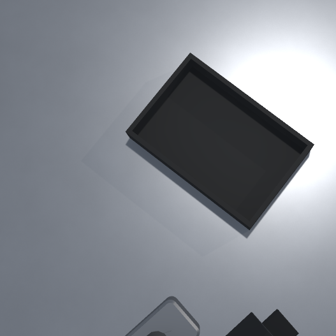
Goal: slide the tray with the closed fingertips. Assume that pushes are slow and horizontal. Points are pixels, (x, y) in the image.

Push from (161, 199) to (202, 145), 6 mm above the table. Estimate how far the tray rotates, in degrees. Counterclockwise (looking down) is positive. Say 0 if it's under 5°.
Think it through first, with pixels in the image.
In the image, it goes mostly up.
The center of mass is at (219, 142).
The push's line passes left of the center of mass.
Pushing up, left of the center of mass, turns it clockwise.
Answer: -9
